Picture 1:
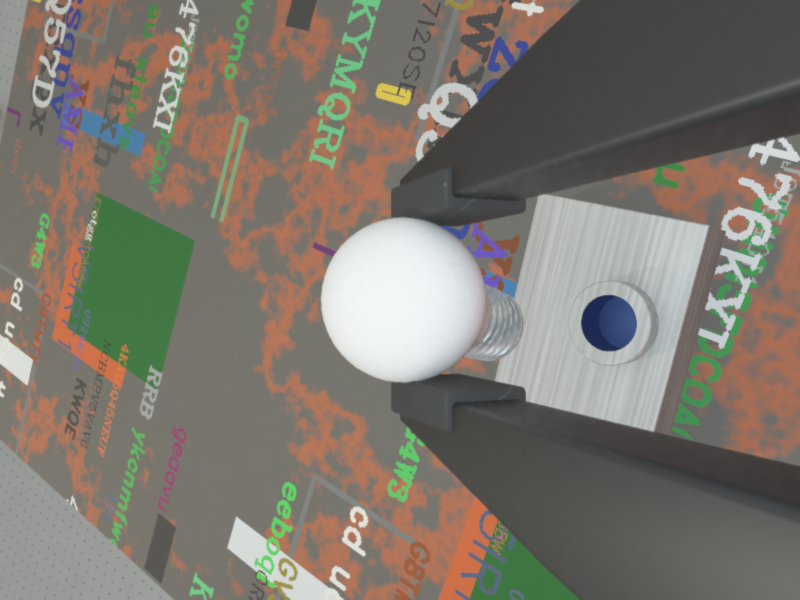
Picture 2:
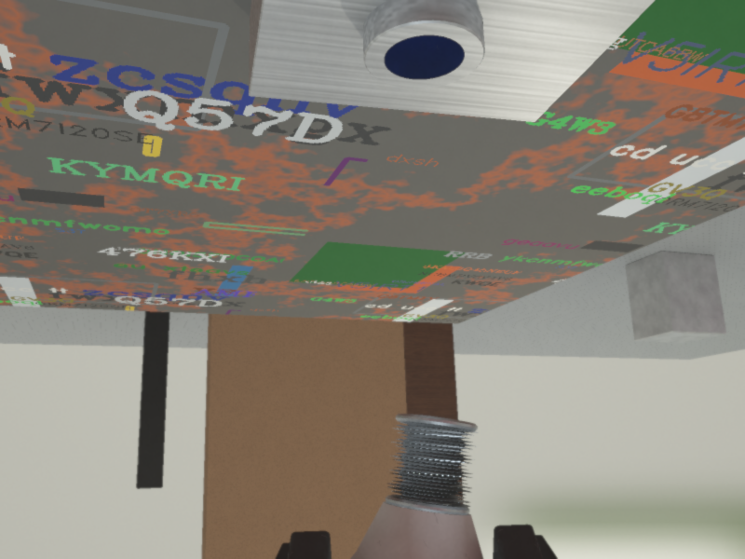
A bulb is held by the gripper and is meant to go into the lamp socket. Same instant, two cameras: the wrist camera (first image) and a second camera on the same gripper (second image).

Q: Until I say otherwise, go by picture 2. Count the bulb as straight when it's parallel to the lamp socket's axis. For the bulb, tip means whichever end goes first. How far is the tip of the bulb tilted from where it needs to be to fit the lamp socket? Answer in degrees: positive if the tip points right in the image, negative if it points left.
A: +9.4°

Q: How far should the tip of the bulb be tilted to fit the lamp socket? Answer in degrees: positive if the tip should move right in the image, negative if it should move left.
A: -9.4°

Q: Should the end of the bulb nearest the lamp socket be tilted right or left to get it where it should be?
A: left

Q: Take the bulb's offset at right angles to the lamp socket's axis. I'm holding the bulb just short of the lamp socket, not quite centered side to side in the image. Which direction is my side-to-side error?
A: Leftward.
